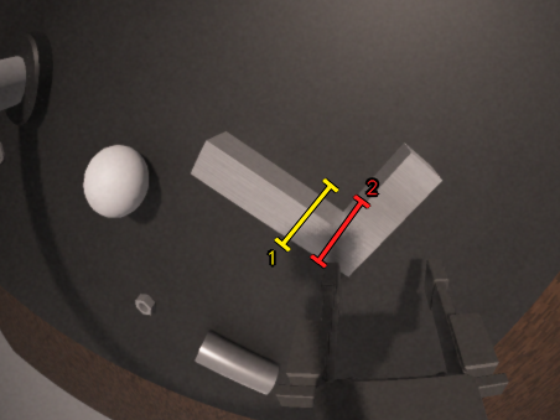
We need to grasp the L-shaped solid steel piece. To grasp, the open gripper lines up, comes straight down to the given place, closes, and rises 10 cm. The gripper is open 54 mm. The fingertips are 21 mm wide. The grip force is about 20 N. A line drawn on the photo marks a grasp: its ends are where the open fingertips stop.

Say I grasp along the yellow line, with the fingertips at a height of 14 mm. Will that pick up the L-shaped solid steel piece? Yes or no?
Yes
